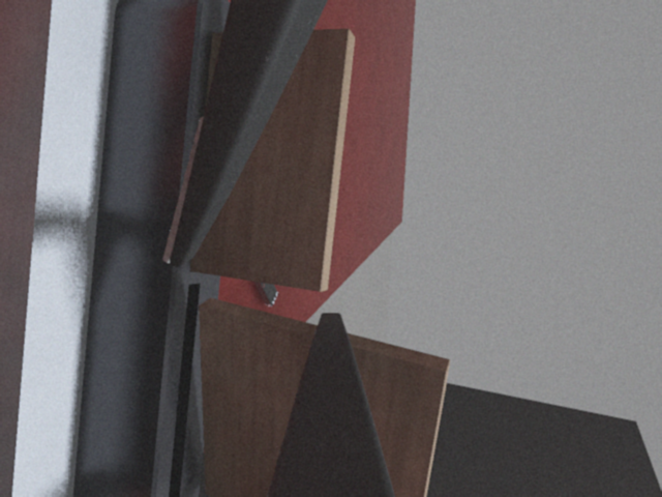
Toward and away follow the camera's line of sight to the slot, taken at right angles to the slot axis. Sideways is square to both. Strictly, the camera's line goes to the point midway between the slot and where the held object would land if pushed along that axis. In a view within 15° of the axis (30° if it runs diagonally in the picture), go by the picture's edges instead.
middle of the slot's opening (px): [183, 397]
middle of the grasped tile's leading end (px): [207, 402]
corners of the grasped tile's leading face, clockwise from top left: [198, 305], [209, 297], [214, 481], [205, 494]
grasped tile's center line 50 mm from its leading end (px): [383, 462]
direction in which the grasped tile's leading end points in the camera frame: [-0.93, -0.19, 0.32]
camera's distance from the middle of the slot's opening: 14.4 cm
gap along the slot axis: 5.2 mm
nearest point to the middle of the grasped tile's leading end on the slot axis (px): [200, 401]
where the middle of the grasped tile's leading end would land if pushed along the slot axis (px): [191, 398]

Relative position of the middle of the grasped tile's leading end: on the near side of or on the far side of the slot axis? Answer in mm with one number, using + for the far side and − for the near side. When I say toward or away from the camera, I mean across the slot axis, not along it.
3.7

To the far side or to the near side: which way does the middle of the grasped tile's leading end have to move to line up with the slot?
near side

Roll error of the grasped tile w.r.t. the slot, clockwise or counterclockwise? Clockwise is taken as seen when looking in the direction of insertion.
counterclockwise

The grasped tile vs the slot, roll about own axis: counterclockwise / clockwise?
counterclockwise

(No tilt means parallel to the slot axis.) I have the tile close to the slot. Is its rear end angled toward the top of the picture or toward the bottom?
Bottom

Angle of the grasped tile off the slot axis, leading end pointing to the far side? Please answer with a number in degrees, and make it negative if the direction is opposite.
-2

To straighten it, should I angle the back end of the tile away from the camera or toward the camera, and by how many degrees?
Toward the camera, 2 degrees
